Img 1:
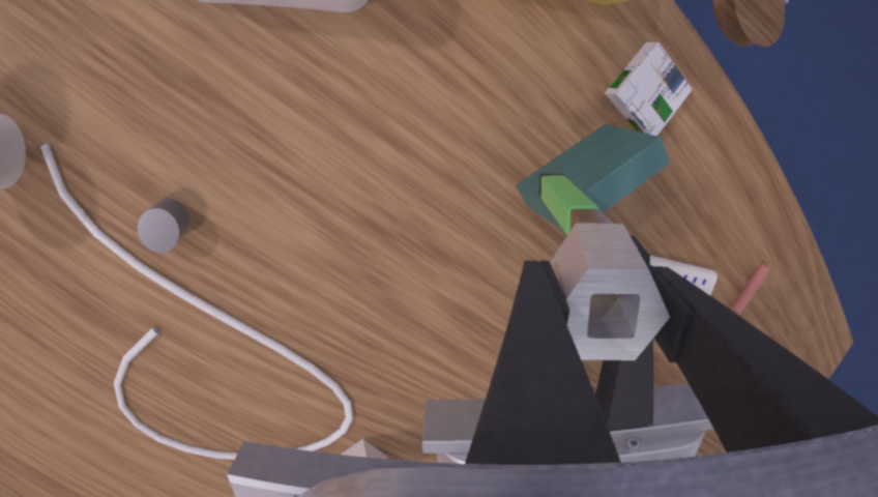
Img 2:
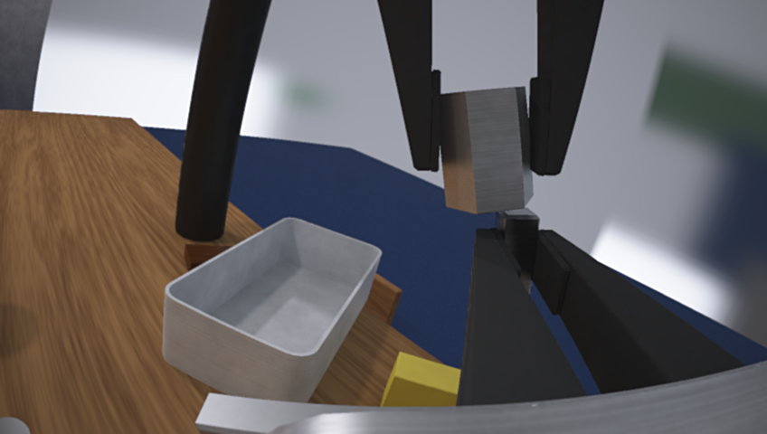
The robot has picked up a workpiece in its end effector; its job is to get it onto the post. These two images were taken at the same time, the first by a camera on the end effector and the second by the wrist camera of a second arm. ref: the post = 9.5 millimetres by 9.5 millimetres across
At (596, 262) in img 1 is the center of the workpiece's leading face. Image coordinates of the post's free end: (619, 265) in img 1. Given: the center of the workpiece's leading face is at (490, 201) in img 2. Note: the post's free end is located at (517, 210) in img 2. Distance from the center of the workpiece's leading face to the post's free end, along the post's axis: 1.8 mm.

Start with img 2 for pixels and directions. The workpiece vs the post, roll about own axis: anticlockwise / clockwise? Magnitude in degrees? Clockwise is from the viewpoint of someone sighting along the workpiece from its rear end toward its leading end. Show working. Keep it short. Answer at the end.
Across its leading end, its midline runs from (449, 207) to (530, 196)
Matched to the post, that would run from (449, 206) to (531, 196)
So it's rolled about 0°
=> 0°
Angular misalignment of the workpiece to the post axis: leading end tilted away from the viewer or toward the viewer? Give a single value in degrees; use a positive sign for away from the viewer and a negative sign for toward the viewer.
+3
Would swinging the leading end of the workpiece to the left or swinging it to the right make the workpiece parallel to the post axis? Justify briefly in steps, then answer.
Leading end at (490, 201)
20 mm back along its center line: (484, 123)
If it were straight, that would be at (495, 122)
The difference has a component of 11.5 px to the left
At about 4.03 px/mm, that's 11.5 / 4.03 = 2.9 mm
Its rear end leans asin(2.9 / 20) = 8° that way, so its leading end points to the right
=> Left
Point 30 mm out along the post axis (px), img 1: (664, 320)
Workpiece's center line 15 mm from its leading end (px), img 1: (604, 287)
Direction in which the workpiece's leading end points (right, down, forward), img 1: [0.18, -0.35, 0.92]
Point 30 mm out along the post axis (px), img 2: (525, 92)
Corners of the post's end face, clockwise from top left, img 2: (499, 206), (527, 207), (537, 215), (507, 214)
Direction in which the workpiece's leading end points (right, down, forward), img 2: [0.13, 0.95, 0.27]
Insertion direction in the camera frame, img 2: [-0.02, 0.97, 0.26]
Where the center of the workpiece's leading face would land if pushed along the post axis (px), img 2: (490, 208)
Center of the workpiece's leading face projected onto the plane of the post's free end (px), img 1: (594, 259)
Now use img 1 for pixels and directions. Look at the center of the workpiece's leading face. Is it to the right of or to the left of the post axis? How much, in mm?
7.0 mm left
